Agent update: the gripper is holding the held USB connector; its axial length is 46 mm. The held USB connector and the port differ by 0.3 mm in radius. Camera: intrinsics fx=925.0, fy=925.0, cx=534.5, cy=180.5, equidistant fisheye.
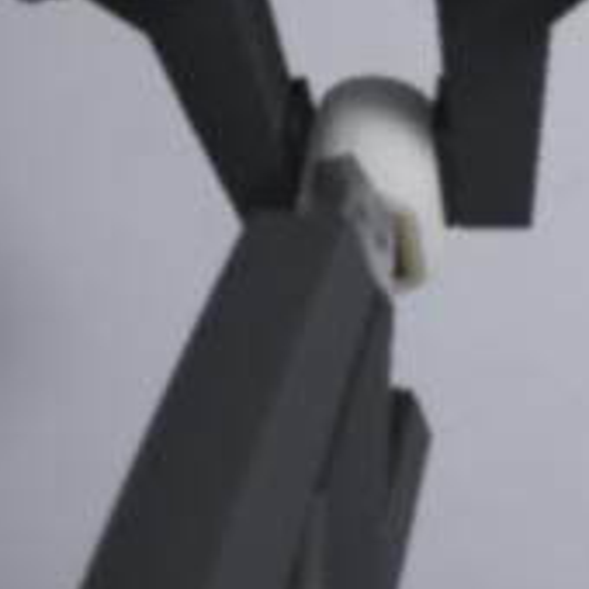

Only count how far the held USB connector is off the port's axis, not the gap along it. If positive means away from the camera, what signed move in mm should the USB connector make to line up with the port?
+10.6 mm
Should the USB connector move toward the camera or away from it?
away
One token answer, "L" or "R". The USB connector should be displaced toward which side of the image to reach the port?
R
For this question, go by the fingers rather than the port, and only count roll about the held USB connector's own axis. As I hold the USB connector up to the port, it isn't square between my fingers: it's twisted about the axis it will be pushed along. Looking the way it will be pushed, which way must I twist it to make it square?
Clockwise
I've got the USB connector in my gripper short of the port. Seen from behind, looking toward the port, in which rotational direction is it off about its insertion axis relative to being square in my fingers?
Counter-clockwise
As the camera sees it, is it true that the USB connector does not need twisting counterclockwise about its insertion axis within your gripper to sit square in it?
Yes
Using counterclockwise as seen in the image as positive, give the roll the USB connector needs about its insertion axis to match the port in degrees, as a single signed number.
-16
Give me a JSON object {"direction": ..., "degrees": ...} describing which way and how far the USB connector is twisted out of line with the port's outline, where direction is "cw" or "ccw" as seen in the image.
{"direction": "ccw", "degrees": 16}
